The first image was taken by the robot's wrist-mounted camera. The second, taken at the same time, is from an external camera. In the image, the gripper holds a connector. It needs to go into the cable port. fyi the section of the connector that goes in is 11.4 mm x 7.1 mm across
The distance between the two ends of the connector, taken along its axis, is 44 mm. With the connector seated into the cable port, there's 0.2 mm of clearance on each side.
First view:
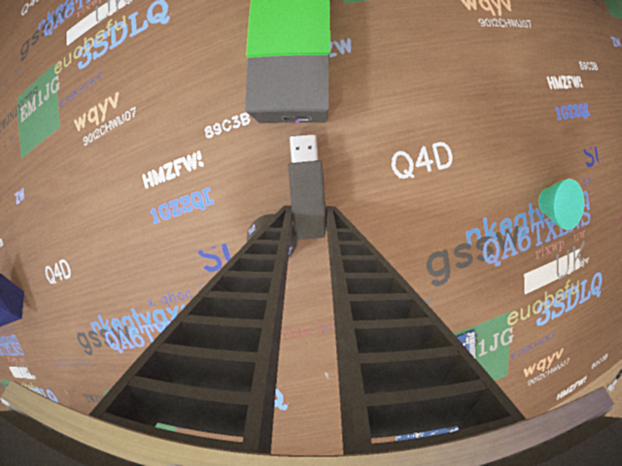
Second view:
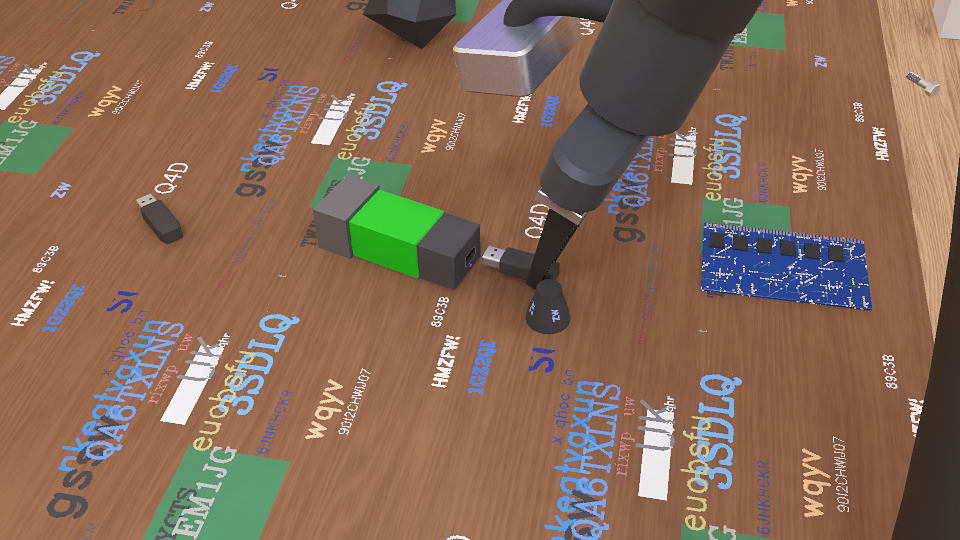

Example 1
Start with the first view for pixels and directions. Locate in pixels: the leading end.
[302, 136]

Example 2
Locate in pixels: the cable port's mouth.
[296, 118]

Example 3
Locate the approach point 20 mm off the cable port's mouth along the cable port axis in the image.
[296, 163]

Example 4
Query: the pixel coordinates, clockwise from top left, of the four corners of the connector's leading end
[289, 136], [316, 134], [316, 136], [290, 138]

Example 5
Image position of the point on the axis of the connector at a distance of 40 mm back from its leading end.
[310, 228]

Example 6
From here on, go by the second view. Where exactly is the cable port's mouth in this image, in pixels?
[470, 256]

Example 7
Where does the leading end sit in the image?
[485, 254]

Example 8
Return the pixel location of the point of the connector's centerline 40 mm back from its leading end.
[550, 272]

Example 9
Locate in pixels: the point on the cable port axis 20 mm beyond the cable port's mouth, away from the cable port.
[500, 267]

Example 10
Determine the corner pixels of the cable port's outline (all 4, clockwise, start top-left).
[474, 246], [475, 255], [465, 267], [465, 258]

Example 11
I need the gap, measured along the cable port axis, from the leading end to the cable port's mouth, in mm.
8.6 mm

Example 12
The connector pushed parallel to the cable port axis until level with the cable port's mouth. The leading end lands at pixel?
[472, 250]

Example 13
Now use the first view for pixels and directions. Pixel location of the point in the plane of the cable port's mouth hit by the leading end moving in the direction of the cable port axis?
[303, 117]

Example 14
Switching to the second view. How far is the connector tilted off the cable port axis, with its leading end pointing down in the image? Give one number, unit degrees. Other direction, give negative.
3

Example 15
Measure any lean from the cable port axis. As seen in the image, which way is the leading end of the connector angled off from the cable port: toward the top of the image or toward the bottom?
bottom

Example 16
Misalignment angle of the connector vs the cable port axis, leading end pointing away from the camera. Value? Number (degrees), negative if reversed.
-4

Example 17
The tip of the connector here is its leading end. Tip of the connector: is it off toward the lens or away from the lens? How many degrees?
Toward the lens, 4°

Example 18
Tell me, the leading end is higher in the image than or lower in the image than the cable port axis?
higher

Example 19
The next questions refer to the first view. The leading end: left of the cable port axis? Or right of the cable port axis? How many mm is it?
right, 2.8 mm
